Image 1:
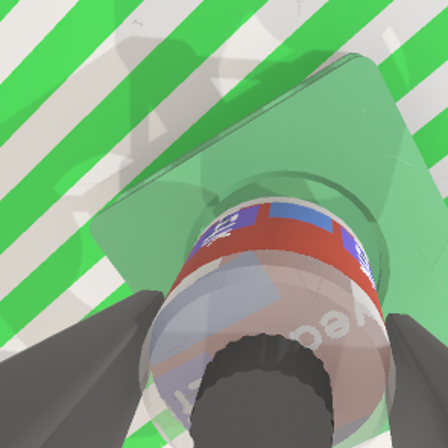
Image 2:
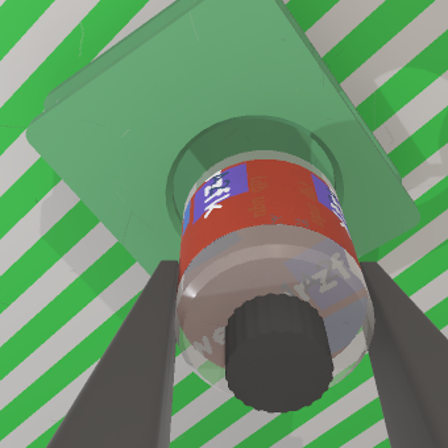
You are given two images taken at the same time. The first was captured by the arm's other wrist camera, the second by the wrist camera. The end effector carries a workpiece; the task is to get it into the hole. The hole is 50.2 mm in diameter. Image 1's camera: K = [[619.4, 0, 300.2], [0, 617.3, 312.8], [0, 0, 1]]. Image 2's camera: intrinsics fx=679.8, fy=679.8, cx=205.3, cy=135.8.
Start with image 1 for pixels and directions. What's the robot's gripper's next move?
It's lined up and straight, so guide it straight in.
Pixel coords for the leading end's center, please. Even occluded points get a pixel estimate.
x=279, y=284
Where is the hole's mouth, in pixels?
x=286, y=273
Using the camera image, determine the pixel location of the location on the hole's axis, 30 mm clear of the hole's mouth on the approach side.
x=282, y=322
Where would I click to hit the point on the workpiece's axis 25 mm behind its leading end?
x=274, y=329
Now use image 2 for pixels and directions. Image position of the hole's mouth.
x=254, y=196
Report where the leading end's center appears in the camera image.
x=261, y=217
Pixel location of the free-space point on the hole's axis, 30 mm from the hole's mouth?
x=260, y=253
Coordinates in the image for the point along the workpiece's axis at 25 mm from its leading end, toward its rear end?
x=267, y=268
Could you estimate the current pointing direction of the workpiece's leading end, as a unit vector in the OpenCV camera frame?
[0.01, -0.42, 0.91]
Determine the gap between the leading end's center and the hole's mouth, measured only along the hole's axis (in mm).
10
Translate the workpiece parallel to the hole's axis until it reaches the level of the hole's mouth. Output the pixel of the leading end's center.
x=259, y=199
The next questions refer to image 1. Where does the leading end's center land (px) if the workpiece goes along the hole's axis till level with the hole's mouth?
x=281, y=270
